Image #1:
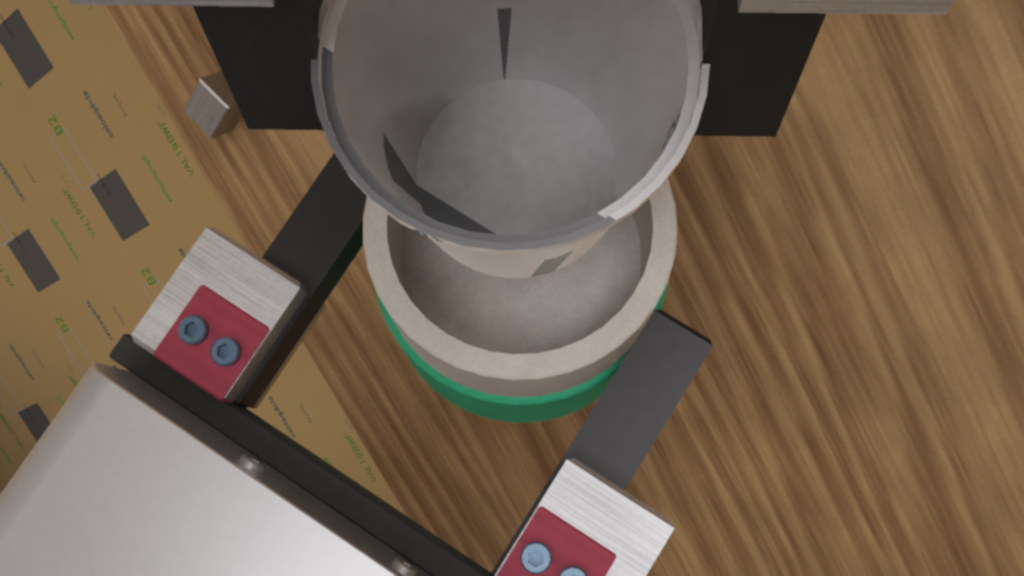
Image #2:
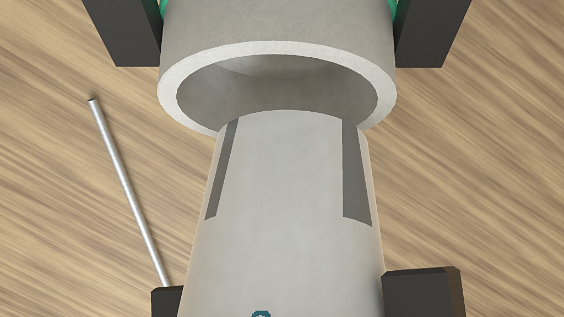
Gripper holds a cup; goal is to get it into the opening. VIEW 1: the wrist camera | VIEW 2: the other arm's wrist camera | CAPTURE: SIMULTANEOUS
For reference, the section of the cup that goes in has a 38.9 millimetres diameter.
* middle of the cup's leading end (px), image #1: x=516, y=175
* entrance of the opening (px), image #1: x=519, y=223
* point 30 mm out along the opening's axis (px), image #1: x=517, y=165
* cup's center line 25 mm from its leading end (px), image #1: x=513, y=128
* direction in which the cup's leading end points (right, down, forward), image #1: [0.02, 0.19, 0.98]
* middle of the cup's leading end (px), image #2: x=291, y=145
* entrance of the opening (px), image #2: x=277, y=105
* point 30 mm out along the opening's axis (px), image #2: x=275, y=219
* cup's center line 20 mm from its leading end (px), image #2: x=288, y=219
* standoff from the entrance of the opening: 9.0 mm
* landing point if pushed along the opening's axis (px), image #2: x=292, y=113
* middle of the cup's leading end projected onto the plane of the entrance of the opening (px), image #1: x=516, y=192
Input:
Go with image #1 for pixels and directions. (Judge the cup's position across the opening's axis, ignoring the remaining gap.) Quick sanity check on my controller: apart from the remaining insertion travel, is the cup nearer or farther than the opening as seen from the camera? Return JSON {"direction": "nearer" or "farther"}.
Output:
{"direction": "farther"}
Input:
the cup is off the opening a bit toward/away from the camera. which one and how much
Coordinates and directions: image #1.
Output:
away, 6.4 mm
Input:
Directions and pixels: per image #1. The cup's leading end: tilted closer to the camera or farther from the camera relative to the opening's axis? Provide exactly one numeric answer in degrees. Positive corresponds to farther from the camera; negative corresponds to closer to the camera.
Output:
+4
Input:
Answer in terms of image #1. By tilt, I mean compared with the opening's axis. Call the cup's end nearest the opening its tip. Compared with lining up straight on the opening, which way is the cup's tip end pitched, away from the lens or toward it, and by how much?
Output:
Away from the lens, 4°
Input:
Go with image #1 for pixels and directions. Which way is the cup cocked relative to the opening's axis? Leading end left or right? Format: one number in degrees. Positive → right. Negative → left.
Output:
0
